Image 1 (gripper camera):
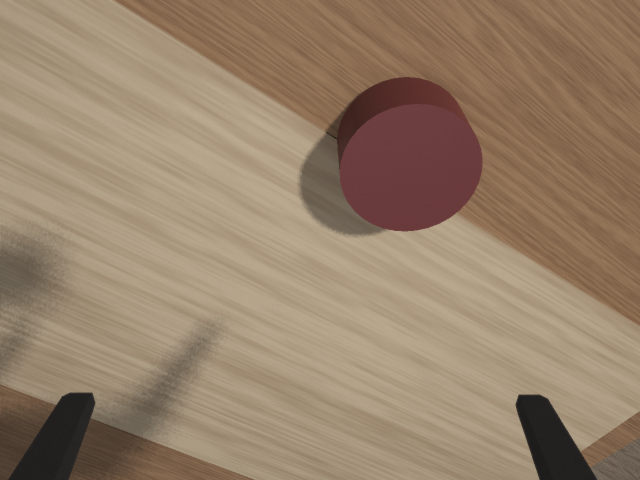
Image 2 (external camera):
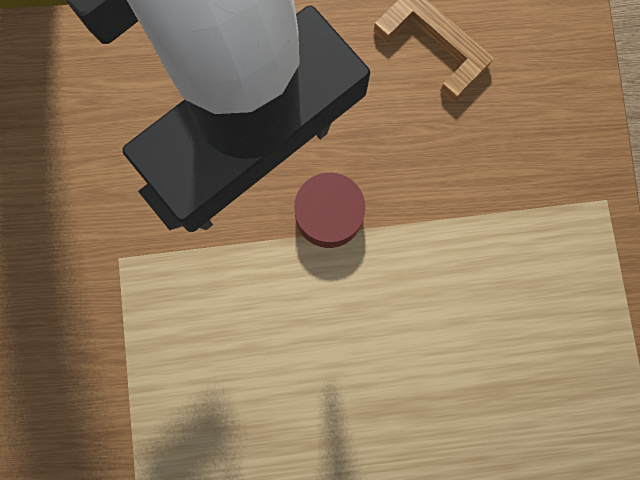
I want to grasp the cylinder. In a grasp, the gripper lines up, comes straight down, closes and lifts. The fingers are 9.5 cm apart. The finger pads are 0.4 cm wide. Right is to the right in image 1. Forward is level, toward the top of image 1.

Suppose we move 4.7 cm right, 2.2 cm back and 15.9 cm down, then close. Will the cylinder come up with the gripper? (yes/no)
yes

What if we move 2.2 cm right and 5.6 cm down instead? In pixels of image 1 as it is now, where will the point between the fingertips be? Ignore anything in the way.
[381, 253]

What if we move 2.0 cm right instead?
[396, 397]
